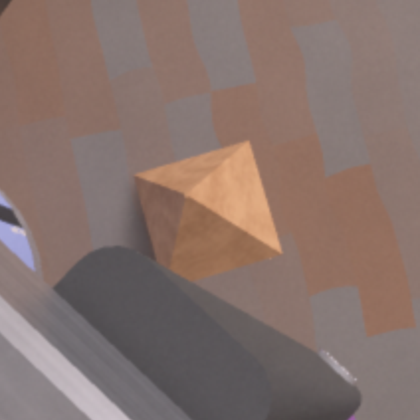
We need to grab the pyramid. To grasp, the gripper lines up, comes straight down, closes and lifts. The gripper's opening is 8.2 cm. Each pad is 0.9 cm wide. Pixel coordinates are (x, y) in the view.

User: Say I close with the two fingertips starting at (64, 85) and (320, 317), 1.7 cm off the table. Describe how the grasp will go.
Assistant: It slips out of the fingers as they lift.
